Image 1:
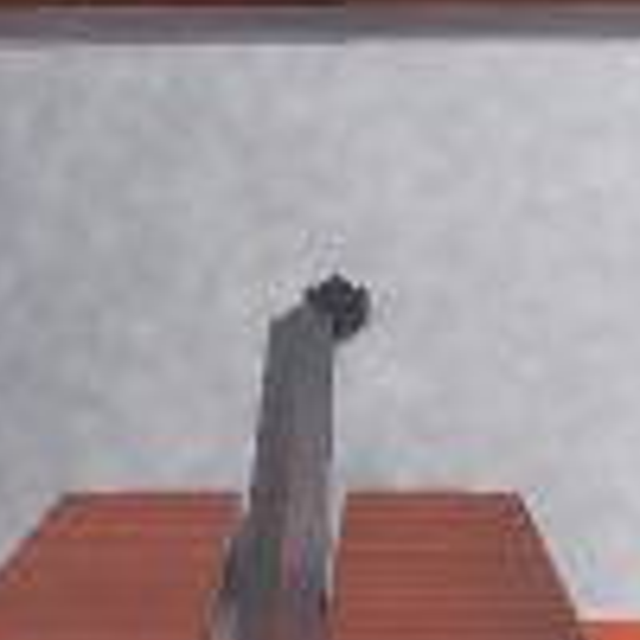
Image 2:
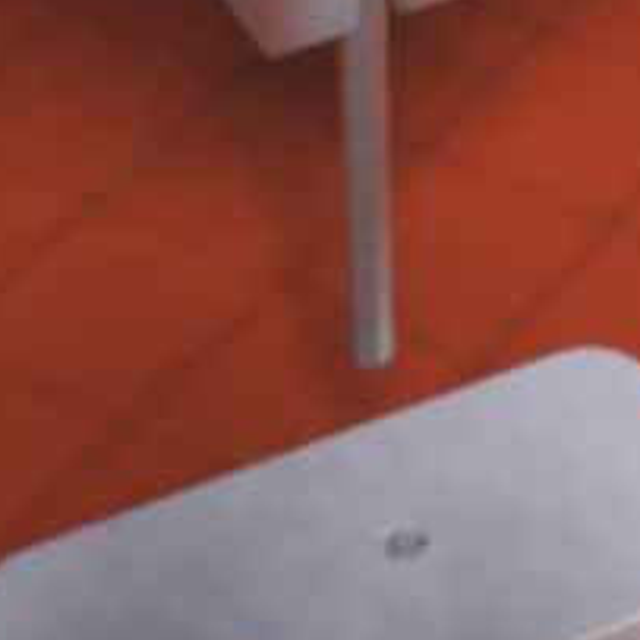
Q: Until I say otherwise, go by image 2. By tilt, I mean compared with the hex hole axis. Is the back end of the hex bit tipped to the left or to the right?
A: right
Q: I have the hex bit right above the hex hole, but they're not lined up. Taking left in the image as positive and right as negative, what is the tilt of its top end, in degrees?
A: -3°
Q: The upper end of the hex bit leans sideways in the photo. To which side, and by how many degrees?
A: Right, 3°
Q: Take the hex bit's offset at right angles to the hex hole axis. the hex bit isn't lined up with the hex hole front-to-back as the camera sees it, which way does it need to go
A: forward, toward the camera
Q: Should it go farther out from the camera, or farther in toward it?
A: Farther in toward the camera, 3.3 mm.
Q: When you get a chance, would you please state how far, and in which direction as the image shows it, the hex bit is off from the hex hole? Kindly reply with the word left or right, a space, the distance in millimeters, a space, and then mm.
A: left 1.3 mm
